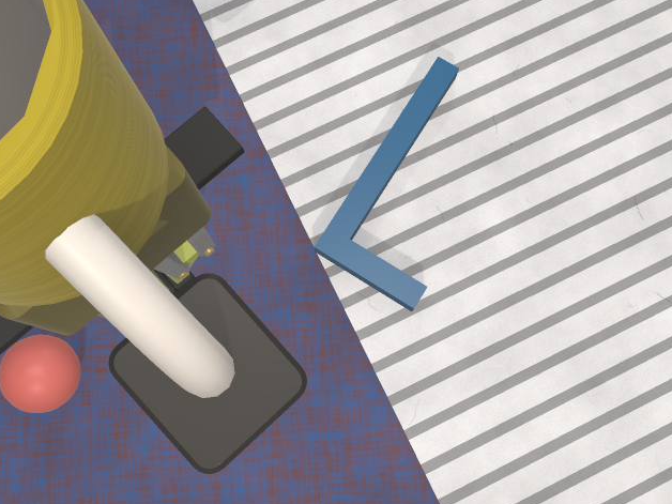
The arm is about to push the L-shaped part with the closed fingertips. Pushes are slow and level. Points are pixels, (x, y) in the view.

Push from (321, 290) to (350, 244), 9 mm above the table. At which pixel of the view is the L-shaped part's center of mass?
(386, 189)

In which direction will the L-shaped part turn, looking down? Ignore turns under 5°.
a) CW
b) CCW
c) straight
c
